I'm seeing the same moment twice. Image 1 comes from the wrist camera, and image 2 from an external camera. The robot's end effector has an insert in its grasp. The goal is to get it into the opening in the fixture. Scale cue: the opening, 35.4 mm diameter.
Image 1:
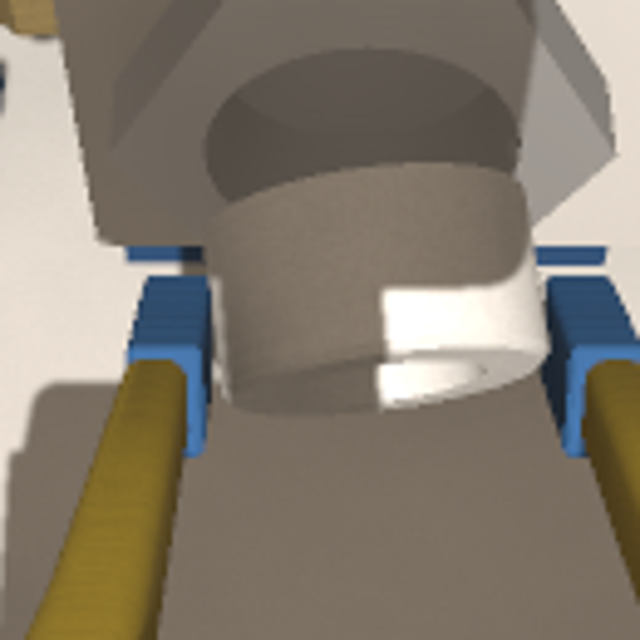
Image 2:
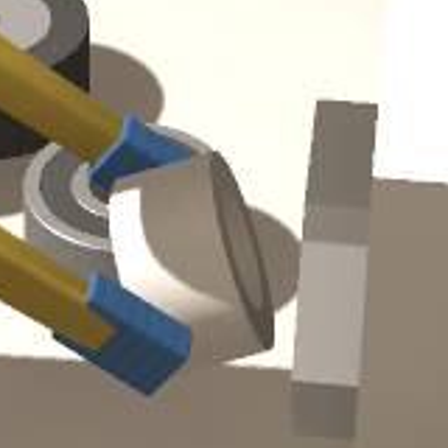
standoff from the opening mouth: 10.5 mm
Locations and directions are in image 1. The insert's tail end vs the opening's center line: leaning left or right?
right
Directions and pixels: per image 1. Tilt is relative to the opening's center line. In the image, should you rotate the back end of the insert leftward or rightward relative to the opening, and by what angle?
Leftward, 6.3°
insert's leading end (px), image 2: (243, 249)
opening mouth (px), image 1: (362, 156)
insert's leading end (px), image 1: (363, 217)
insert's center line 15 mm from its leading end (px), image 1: (382, 353)
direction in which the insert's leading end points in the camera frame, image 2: [0.95, -0.29, -0.15]
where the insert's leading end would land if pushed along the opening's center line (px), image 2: (304, 254)
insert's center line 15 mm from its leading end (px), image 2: (159, 273)
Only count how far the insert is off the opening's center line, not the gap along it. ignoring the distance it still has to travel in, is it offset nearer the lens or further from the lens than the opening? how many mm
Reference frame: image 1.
nearer the lens, 2.5 mm
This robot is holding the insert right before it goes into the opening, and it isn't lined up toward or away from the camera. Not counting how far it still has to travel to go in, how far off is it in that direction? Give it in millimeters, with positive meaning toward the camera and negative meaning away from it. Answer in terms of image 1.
+2.5 mm
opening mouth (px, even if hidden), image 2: (304, 266)
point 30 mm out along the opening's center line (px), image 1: (367, 386)
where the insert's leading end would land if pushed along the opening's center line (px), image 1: (362, 142)
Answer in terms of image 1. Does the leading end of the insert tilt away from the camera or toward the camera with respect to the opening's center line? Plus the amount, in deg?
toward, 20.4°
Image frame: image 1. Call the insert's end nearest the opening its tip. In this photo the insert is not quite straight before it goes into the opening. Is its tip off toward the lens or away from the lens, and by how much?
Toward the lens, 20.4°
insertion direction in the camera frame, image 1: [0.00, -0.85, 0.53]
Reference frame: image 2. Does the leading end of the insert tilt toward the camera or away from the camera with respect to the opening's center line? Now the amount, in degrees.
toward, 7.3°
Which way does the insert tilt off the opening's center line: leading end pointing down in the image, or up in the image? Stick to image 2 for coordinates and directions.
up
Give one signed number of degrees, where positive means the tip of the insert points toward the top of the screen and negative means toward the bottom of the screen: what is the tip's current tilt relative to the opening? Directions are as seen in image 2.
20.1
